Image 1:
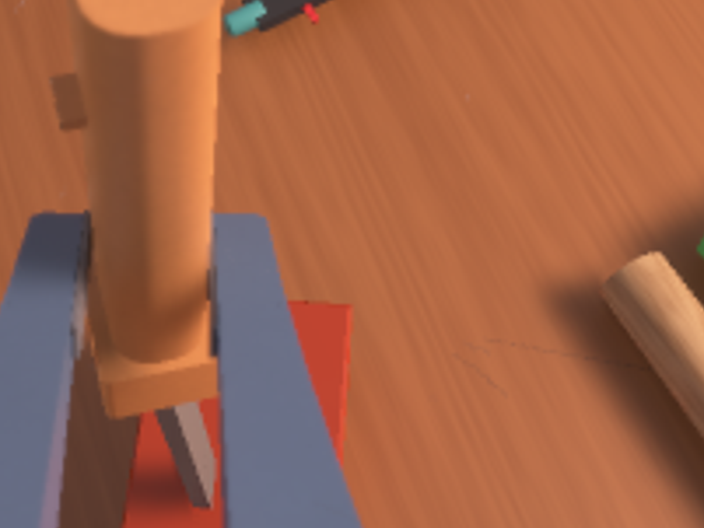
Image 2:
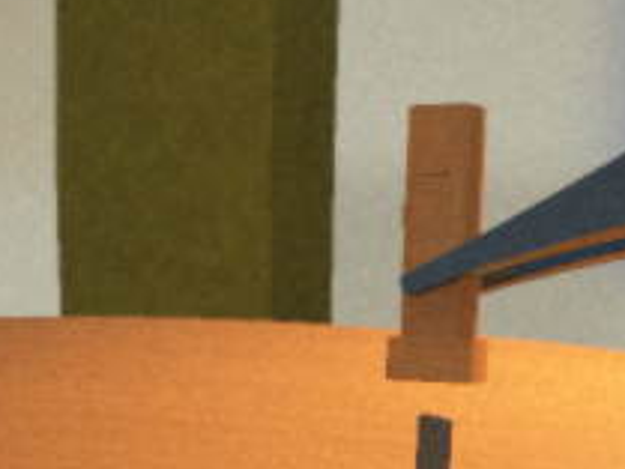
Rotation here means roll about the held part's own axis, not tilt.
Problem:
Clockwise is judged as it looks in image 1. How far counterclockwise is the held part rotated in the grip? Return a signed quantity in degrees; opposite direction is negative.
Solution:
13
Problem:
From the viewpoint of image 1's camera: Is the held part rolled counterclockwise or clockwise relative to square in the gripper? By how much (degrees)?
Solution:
Counterclockwise, 13°
